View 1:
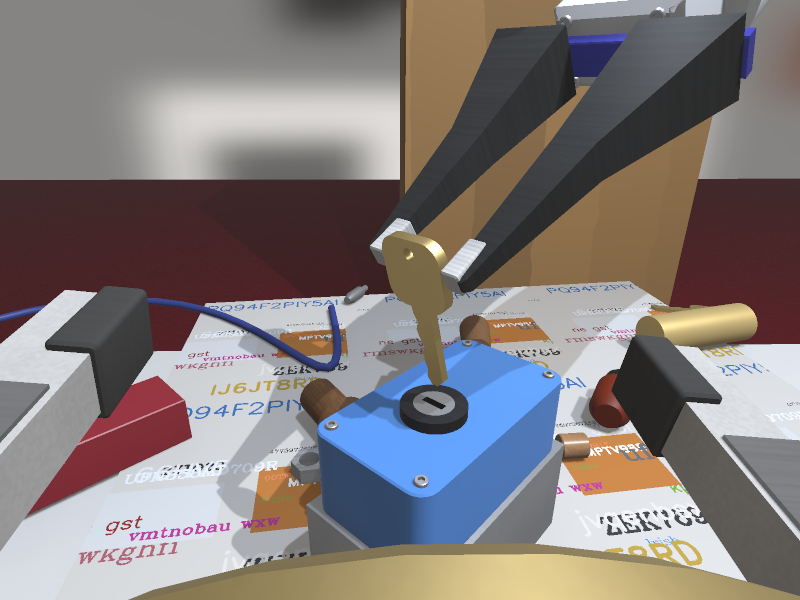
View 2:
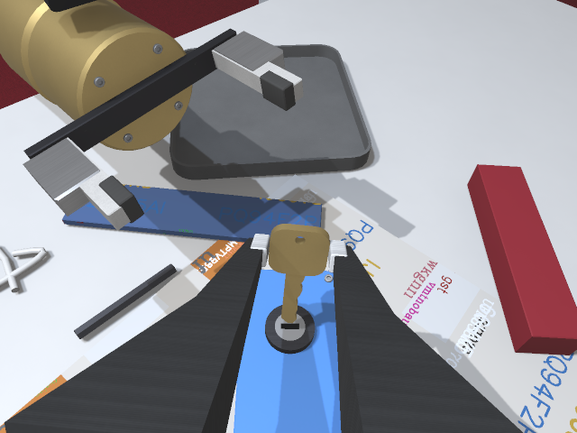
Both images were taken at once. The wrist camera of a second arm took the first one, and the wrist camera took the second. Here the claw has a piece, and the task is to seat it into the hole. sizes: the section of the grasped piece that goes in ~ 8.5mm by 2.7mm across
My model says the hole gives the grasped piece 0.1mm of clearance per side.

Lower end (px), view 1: (437, 382)
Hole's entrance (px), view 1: (433, 403)
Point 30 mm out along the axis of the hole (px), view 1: (436, 324)
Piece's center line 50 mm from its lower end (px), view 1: (412, 252)
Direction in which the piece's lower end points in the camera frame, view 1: [0.18, 0.84, 0.52]
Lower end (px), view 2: (290, 320)
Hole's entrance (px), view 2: (290, 326)
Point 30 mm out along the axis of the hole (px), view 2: (293, 294)
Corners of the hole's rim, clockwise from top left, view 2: (280, 323), (299, 323), (299, 329), (280, 329)
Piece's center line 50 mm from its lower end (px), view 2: (300, 237)
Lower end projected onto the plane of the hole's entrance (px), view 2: (289, 328)
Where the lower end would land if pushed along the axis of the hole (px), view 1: (436, 402)
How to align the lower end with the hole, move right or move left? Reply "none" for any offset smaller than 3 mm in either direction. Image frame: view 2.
none
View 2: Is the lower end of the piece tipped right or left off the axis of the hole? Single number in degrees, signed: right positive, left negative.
-1
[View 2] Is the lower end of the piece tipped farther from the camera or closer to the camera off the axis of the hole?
Closer
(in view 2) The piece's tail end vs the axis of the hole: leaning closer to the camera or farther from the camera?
Farther
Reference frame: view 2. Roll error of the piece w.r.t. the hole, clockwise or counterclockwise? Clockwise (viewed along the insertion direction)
Clockwise
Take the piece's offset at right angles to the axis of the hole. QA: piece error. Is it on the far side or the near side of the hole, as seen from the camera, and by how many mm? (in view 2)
Near side, 1 mm
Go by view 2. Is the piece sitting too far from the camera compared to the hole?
No
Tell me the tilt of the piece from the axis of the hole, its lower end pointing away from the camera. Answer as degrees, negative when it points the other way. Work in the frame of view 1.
9
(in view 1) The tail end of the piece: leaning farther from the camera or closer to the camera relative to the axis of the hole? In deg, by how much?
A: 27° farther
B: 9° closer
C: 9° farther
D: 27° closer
B
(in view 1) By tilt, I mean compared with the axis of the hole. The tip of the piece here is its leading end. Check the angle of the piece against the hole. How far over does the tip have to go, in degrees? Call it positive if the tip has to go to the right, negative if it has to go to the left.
-10°
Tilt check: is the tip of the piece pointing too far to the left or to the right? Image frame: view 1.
right
